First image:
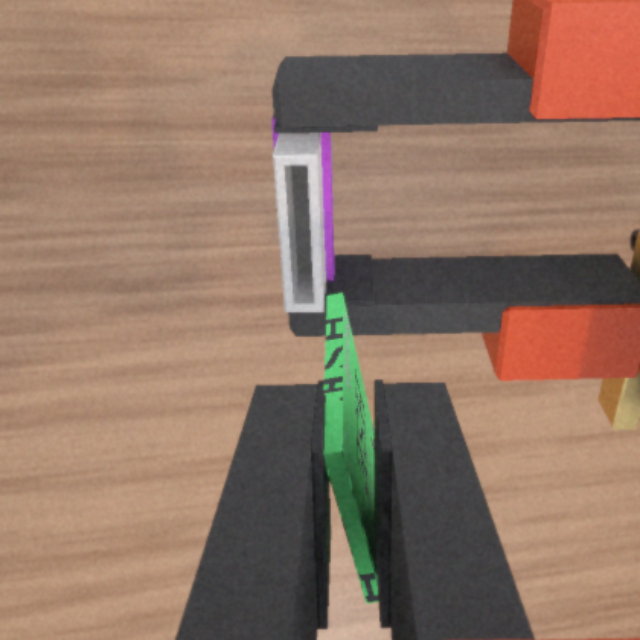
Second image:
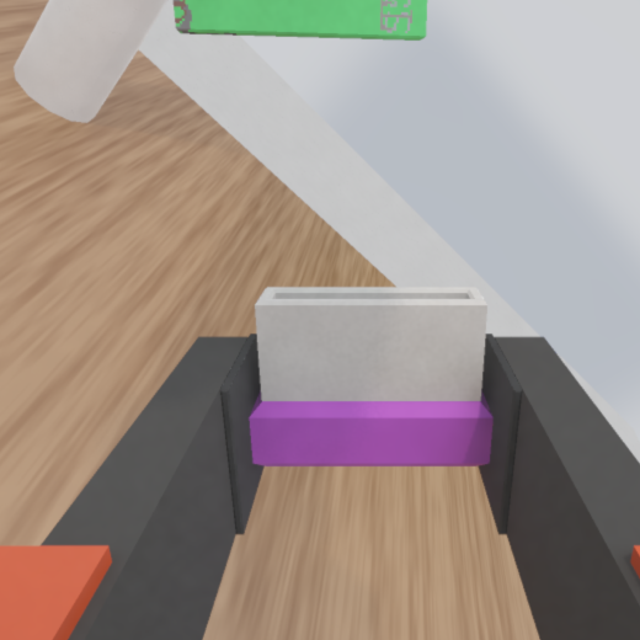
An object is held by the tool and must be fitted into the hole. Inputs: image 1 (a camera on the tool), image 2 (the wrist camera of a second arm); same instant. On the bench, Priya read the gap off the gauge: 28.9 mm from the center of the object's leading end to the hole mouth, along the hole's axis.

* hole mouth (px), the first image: (299, 240)
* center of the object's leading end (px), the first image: (352, 365)
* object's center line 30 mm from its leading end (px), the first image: (355, 520)
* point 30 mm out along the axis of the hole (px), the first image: (286, 332)
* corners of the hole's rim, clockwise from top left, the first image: (284, 166), (307, 166), (313, 305), (293, 305)
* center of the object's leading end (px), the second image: (305, 36)
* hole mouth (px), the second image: (371, 293)
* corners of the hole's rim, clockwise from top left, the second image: (275, 290), (467, 290), (471, 298), (270, 298)
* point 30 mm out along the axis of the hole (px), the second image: (371, 36)
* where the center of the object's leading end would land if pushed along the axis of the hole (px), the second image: (315, 315)
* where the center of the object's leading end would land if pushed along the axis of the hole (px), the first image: (352, 273)

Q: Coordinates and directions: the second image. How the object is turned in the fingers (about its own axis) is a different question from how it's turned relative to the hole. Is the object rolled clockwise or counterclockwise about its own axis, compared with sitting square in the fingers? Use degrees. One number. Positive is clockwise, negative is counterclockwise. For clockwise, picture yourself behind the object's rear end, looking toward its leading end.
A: -10

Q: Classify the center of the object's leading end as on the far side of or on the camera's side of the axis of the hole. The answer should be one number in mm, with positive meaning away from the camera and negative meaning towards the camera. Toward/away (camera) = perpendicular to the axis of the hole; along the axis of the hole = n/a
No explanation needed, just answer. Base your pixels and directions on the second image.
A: -8.6

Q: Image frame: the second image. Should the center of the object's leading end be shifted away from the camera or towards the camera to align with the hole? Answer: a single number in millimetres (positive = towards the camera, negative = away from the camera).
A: -8.6

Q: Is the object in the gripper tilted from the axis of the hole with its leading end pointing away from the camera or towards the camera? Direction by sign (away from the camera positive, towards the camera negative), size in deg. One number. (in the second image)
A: 1

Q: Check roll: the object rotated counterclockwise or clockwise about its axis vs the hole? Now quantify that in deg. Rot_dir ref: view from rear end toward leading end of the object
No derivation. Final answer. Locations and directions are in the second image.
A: counterclockwise, 10°

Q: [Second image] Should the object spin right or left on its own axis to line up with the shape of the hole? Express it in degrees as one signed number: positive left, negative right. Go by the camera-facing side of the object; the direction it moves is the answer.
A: 10

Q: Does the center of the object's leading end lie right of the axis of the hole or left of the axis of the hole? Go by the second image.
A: left

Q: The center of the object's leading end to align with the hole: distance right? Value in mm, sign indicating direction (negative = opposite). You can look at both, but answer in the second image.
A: 6.9
